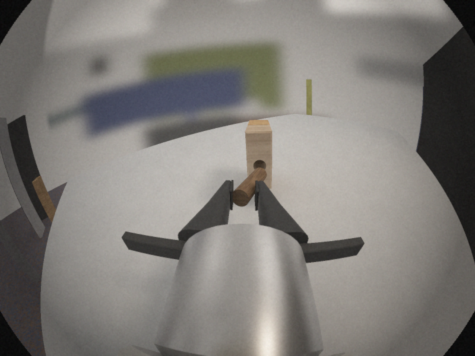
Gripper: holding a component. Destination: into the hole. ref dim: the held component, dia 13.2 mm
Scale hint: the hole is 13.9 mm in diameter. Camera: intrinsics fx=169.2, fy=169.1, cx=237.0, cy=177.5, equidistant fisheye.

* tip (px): (260, 174)
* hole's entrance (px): (259, 166)
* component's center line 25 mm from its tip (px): (252, 183)
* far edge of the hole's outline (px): (259, 171)
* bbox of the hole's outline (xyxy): [253, 159, 266, 171]
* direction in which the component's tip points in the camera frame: [0.38, -0.33, 0.86]

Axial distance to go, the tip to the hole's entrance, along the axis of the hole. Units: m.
Hard to tell from this far: about 0.0040 to 0.0230 m. A closer look would help.
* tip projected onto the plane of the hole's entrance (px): (260, 166)

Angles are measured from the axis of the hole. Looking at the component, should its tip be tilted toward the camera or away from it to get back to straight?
toward

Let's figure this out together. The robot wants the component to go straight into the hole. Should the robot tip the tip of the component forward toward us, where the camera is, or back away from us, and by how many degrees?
Forward toward us, 6 degrees.

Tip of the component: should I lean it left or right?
Left.

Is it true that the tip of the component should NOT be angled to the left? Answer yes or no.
no
